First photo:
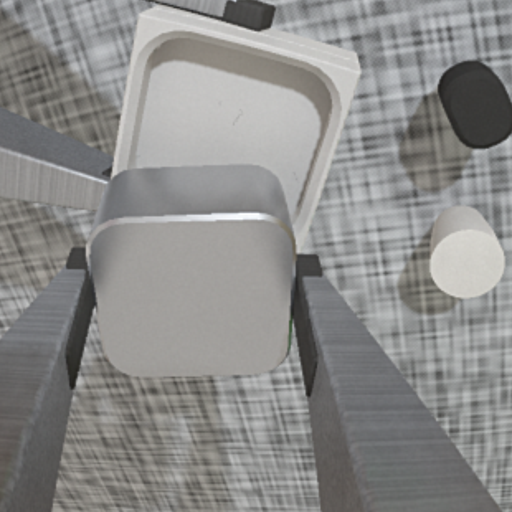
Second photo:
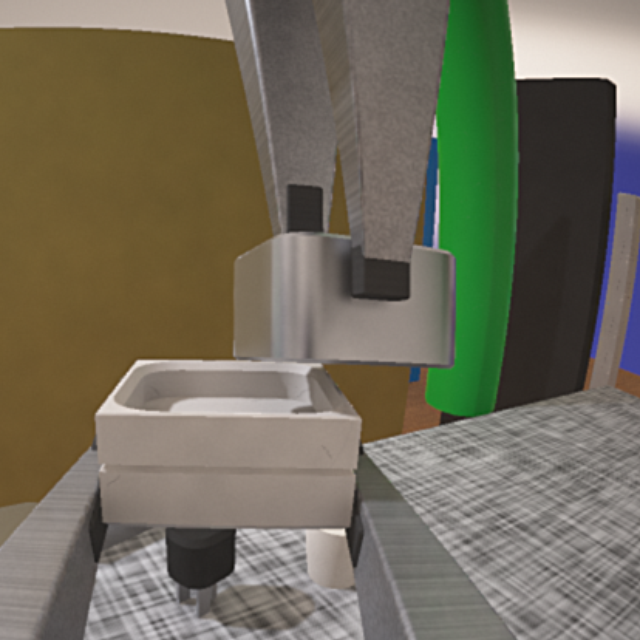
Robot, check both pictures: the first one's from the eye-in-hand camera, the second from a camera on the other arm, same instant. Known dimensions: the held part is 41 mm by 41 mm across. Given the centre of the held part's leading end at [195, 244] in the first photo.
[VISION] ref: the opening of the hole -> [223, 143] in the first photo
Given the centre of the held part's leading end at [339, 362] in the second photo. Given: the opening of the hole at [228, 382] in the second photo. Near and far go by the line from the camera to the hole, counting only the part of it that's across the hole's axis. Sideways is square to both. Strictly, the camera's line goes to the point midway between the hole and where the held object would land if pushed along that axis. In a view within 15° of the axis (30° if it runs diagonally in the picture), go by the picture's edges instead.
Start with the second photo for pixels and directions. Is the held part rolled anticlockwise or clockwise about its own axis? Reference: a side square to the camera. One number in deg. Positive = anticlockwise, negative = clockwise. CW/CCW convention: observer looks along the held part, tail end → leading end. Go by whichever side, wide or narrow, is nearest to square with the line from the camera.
+25
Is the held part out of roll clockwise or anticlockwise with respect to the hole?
Anticlockwise
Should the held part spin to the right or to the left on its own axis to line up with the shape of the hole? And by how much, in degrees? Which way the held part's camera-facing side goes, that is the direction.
Left, 14°
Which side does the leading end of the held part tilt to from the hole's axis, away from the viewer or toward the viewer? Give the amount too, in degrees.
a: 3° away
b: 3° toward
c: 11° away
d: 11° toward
d
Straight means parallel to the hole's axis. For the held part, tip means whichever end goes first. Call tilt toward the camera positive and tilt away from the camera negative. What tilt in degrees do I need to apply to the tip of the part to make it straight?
-11°
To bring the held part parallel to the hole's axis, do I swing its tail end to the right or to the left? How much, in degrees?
Right, 1°
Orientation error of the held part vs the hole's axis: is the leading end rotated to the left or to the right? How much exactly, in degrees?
Right, 1°
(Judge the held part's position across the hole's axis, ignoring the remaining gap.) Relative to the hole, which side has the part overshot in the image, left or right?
Right
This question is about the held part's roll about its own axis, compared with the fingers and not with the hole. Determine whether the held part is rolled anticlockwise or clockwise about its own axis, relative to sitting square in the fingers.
Anticlockwise
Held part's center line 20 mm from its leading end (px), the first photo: [193, 294]
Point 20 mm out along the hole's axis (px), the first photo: [207, 177]
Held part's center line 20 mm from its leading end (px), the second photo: [340, 273]
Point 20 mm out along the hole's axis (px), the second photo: [230, 292]
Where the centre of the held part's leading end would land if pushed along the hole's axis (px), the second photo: [337, 385]
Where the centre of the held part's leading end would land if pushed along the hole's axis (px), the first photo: [199, 234]
